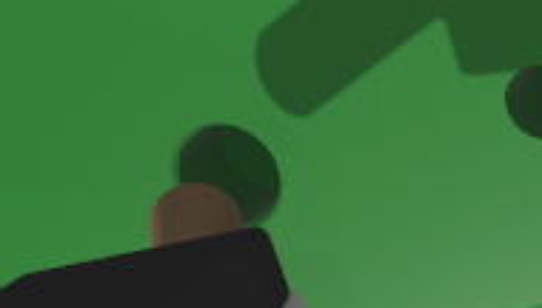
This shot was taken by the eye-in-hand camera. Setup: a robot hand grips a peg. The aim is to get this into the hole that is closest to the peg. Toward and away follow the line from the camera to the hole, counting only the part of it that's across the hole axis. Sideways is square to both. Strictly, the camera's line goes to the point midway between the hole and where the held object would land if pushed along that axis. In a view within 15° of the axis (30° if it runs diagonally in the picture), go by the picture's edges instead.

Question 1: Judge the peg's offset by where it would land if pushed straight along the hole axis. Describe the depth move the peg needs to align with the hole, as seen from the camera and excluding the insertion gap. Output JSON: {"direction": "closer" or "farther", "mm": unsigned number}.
{"direction": "farther", "mm": 2}

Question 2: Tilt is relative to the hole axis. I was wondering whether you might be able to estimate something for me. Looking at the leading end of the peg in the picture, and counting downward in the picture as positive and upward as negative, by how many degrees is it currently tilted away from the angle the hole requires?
-21°

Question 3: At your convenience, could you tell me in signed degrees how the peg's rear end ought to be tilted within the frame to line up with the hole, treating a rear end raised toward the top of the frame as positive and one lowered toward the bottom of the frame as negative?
+21°

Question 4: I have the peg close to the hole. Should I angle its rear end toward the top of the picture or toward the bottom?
Top

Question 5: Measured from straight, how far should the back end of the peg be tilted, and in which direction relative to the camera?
17°, away from the camera

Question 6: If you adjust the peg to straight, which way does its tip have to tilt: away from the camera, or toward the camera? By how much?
Toward the camera, 17 degrees
